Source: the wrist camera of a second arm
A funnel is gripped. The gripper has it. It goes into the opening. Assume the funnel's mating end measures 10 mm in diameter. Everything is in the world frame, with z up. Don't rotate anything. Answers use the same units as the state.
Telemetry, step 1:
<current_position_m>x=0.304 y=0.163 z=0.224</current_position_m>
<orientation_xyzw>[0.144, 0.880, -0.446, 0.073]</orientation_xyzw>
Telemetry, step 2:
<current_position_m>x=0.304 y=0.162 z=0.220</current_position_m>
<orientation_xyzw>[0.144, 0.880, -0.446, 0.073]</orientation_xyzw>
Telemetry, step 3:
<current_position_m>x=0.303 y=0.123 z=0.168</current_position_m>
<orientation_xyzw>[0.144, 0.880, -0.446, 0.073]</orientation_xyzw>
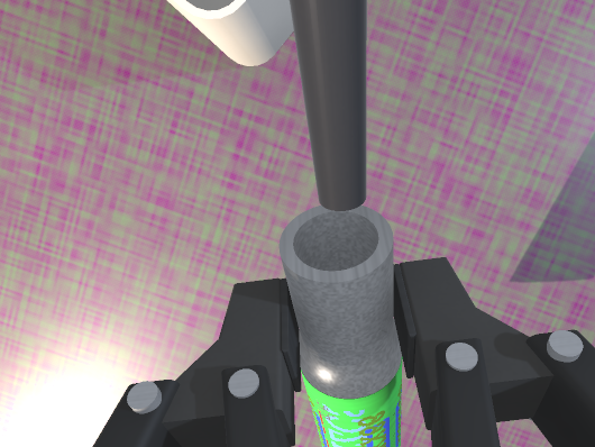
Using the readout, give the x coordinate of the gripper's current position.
0.303
